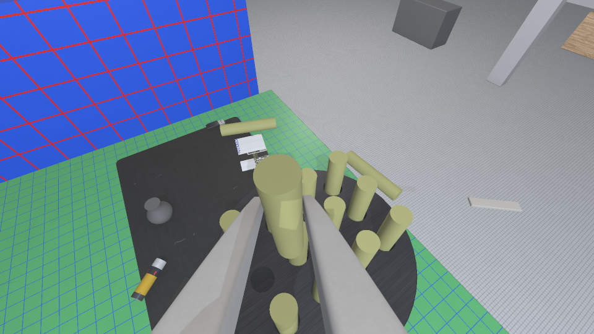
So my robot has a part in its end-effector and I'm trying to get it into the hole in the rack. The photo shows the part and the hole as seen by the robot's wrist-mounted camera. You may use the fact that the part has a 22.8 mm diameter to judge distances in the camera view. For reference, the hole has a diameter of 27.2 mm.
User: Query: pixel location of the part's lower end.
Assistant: (290, 244)
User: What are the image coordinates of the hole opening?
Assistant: (262, 279)
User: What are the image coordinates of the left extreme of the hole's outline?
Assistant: (250, 282)
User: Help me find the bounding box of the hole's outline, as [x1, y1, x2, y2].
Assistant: [250, 266, 274, 292]
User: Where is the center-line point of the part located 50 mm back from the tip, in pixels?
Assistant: (286, 222)
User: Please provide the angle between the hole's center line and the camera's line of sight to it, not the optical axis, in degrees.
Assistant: 16 degrees
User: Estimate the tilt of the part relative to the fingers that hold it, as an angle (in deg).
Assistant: 46 degrees
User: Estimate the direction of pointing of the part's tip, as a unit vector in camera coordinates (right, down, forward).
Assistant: [0.03, 0.56, 0.83]
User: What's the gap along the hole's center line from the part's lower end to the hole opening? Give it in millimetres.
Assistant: Hard to tell from this far: roughly 65 to 96 mm. A closer look would settle it.
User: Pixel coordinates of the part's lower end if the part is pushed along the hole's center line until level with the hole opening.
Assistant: (292, 275)
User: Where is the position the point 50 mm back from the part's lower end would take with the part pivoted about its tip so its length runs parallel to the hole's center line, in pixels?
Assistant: (288, 216)
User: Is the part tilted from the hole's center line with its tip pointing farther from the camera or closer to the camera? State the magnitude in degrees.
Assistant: farther, 4 degrees
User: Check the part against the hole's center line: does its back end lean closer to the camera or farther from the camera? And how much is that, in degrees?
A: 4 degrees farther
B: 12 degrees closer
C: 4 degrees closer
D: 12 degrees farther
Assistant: C
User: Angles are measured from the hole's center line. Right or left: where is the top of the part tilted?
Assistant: left
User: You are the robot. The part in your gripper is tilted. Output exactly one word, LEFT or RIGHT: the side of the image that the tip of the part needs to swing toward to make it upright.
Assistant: LEFT
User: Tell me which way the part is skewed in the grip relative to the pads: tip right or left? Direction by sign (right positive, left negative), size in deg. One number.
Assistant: 3
